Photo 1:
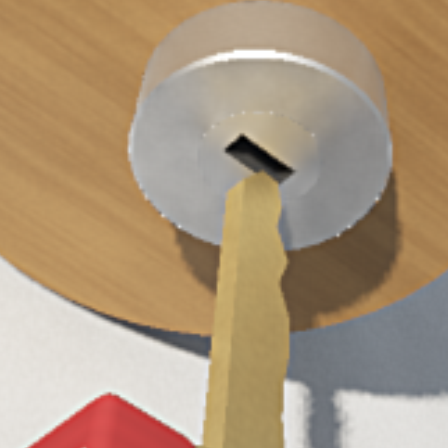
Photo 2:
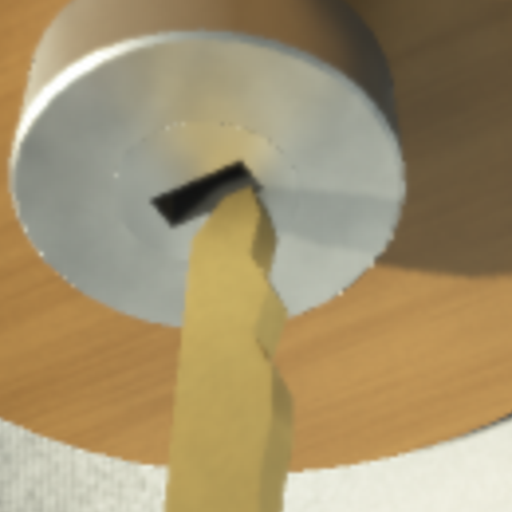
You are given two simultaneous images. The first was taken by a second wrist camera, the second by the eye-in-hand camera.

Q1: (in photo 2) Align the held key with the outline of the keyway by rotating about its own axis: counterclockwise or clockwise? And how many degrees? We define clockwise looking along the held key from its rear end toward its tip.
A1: 1 degree counterclockwise
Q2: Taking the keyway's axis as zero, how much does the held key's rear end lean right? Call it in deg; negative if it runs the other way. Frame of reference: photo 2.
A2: -2
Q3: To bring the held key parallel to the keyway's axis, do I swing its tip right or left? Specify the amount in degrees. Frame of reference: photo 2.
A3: 2 degrees left
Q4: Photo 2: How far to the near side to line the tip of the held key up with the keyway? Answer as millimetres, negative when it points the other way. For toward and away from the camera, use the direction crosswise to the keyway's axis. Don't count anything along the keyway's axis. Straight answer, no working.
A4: 1
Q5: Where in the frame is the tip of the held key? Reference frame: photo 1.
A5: [261, 183]
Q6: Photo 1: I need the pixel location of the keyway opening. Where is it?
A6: [259, 160]
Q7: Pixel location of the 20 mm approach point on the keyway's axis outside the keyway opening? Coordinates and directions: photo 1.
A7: [249, 329]
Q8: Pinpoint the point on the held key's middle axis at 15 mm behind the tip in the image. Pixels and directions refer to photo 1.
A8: [255, 300]
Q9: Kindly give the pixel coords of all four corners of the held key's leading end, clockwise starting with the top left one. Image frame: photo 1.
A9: [245, 184], [262, 171], [277, 182], [260, 195]
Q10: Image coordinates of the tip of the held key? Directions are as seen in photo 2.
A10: [247, 204]
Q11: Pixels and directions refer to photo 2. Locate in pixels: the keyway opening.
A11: [206, 194]
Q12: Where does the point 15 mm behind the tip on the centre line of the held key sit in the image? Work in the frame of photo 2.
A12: [237, 385]
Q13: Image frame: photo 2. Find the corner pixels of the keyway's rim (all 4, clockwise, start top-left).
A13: [148, 199], [241, 158], [264, 188], [172, 228]
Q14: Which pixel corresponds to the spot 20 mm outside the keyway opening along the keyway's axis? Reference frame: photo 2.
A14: [194, 450]
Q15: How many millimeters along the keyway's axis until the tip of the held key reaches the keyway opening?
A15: 0 mm
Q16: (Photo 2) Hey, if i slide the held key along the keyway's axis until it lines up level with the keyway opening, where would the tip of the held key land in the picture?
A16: [247, 201]
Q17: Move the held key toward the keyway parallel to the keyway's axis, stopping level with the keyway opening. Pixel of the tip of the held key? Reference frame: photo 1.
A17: [261, 181]
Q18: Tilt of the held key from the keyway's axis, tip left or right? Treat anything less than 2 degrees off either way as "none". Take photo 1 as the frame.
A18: none
